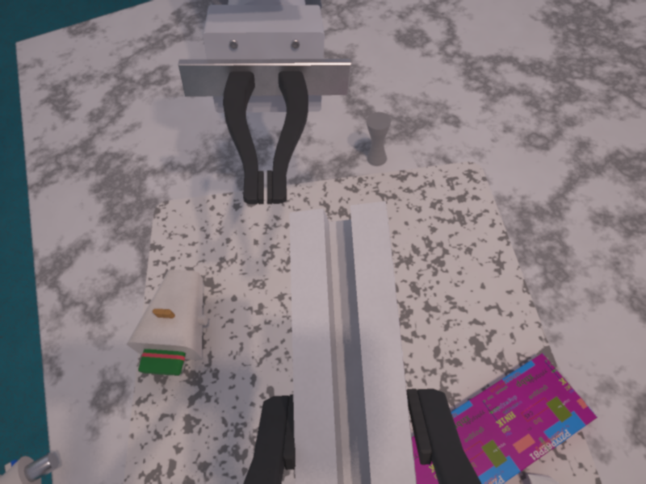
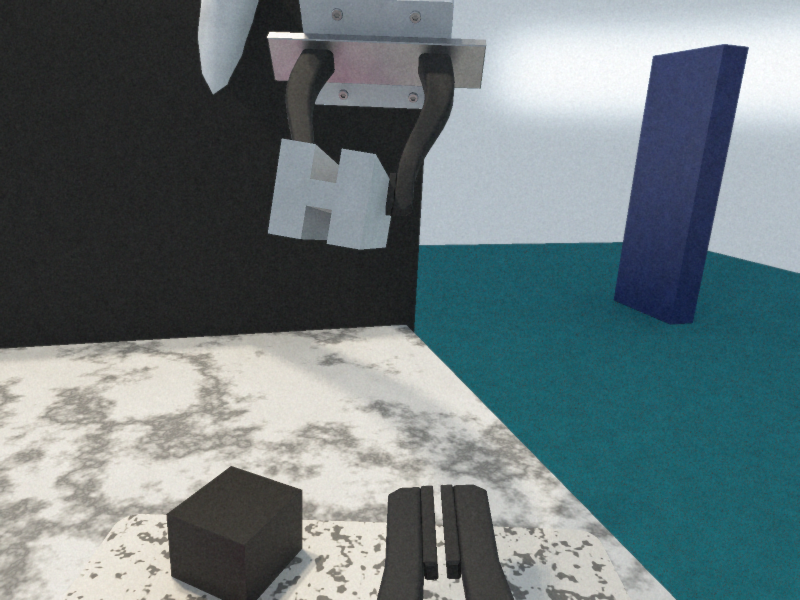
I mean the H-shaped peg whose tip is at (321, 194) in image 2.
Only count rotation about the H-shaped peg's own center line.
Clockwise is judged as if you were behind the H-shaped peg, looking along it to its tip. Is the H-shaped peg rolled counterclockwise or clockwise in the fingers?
Counterclockwise
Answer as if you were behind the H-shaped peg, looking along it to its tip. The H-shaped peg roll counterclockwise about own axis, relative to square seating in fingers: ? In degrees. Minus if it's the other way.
6.7
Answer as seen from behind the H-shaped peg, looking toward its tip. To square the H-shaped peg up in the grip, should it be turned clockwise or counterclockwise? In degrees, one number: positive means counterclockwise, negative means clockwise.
-6.7
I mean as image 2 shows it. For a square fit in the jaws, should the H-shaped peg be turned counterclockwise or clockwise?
Counterclockwise
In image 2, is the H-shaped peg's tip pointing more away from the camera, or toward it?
Toward
